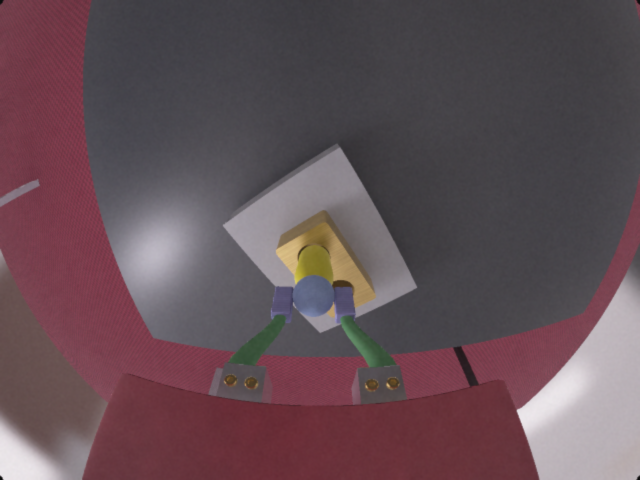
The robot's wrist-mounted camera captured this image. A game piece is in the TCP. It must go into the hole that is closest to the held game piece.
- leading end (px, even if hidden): [314, 260]
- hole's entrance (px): [313, 258]
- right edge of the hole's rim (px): [330, 258]
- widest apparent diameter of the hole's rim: 33 px
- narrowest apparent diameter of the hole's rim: 28 px
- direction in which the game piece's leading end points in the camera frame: [-0.01, -0.19, 0.98]
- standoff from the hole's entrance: 4 mm
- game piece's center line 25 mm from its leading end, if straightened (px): [314, 278]
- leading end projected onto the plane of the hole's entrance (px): [314, 257]

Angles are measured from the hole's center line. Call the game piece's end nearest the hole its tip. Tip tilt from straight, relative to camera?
16.8° away from the camera.

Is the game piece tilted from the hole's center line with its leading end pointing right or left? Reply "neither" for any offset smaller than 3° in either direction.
neither
